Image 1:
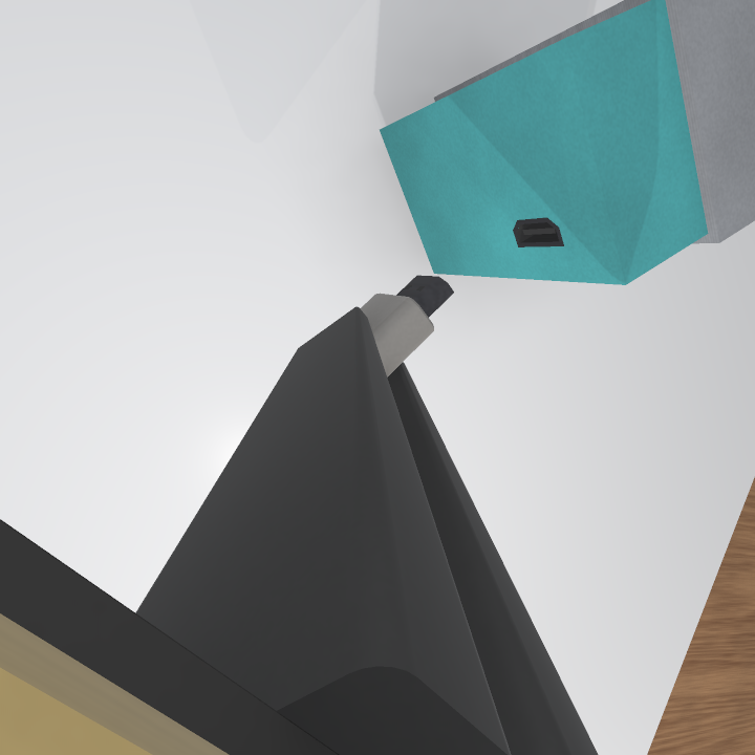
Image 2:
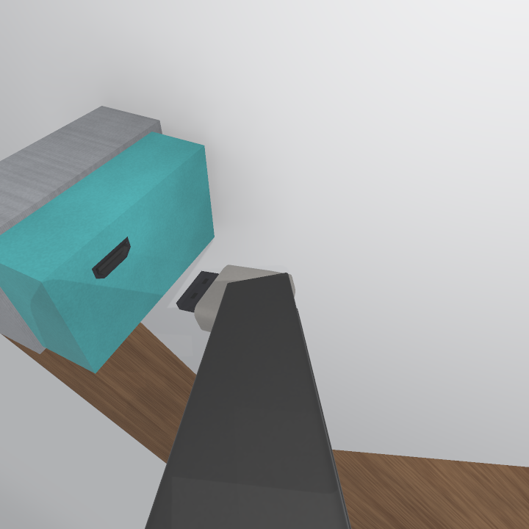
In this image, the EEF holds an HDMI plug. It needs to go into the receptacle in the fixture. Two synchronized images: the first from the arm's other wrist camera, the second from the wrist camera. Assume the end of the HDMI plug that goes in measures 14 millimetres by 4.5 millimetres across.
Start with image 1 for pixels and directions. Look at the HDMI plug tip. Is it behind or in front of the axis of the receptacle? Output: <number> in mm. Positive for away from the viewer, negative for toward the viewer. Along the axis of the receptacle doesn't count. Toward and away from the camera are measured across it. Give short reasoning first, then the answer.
Image 1: tip at [433, 282], receptacle at [535, 232]
Image 2: tip at [191, 291], receptacle at [113, 259]
Let g be the gap along the axis, d the offset away from image 1's camera, and s the offset downward in image 1
s ≈ -1.4 mm
In image 1 it looks 23.7 mm out along the axis: 0.81 g + 0.59 d = 23.7
In image 2 it looks 0.2 mm across the axis (down is positive): -0.95 d - 0.3 s = 0.2
Solving: g = 29.1 mm, d = 0.2 mm
Answer: 0.2
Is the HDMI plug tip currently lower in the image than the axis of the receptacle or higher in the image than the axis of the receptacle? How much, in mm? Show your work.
Tip at [433, 282], receptacle at [535, 232]
Gap along the axis ≈ 29.1 mm
Pushed straight in, it lands at [532, 228]
Its miss has a component of 5.9 px toward the top of the picture
Scale that way ≈ 4.26 px/mm
Offset = 5.9 / 4.26 = 1.4 mm
Answer: Higher, 1.4 mm
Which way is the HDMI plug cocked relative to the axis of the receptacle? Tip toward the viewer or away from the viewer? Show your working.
Tip at [433, 282]
10 mm back along its center line: [401, 313]
If it were straight, that would be at [396, 303]
The difference has a component of 1.3 px away from the viewer
At about 1.65 px/mm, that's 1.3 / 1.65 = 0.8 mm
Its back end leans asin(0.8 / 10) = 5° that way, so its tip points toward the viewer
Answer: Toward
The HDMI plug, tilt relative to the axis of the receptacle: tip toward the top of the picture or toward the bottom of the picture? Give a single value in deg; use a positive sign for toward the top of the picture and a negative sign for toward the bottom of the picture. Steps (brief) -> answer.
Tip at [433, 282]
10 mm back along its center line: [401, 313]
If it were straight, that would be at [396, 303]
The difference has a component of 11.3 px toward the bottom of the picture
At about 4.61 px/mm, that's 11.3 / 4.61 = 2.5 mm
Its back end leans asin(2.5 / 10) = 14° that way, so its tip points toward the top of the picture
Answer: 14
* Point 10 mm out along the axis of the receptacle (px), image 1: [503, 251]
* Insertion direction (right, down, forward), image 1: [0.83, -0.49, 0.27]
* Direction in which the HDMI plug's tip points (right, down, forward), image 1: [0.71, -0.69, 0.16]
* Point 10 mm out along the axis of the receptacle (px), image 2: [138, 269]
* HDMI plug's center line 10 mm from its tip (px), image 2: [218, 296]
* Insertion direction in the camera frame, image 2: [-0.90, -0.32, 0.30]
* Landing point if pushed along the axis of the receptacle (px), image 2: [115, 261]
